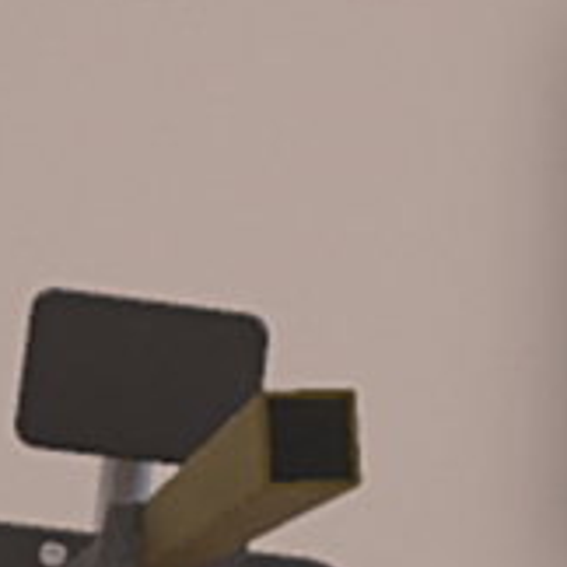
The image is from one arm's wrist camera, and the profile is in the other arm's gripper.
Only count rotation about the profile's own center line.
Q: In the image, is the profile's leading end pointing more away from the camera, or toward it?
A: toward
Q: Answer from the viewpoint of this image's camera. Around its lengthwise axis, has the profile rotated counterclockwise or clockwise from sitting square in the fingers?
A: counterclockwise
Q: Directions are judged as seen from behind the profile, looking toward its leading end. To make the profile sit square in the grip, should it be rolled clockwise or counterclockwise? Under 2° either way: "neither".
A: counterclockwise
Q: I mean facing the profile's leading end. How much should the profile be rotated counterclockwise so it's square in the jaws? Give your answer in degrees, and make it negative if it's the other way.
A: -9
